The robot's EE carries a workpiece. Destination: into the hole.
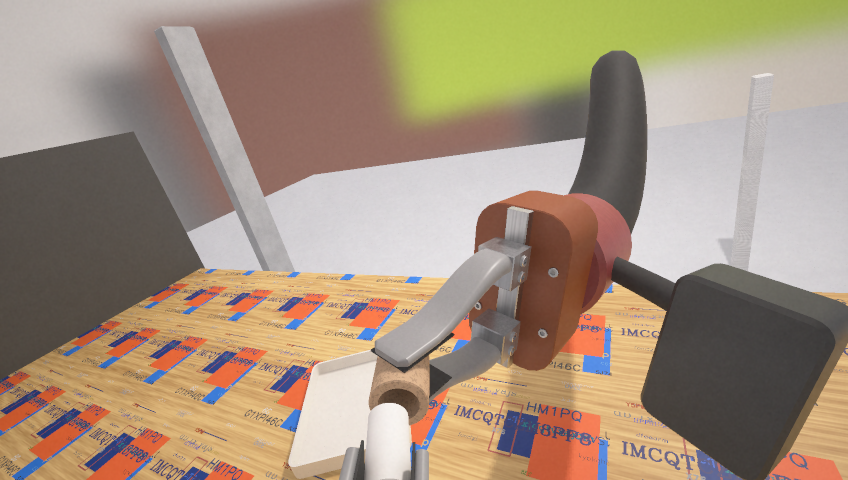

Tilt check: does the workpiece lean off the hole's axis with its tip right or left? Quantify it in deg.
Left, 5.7°
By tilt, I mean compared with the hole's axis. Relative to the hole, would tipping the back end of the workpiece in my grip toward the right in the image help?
No
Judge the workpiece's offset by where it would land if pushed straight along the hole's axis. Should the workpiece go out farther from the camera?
Yes
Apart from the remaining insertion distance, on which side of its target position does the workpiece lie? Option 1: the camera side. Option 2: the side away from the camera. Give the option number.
1
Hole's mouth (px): (398, 405)
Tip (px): (388, 418)
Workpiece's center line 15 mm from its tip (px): (387, 466)
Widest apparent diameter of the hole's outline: 42 px
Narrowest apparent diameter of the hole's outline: 32 px
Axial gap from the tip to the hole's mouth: 9.1 mm
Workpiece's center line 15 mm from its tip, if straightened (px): (381, 466)
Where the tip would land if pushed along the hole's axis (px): (391, 394)
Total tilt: 5.8°
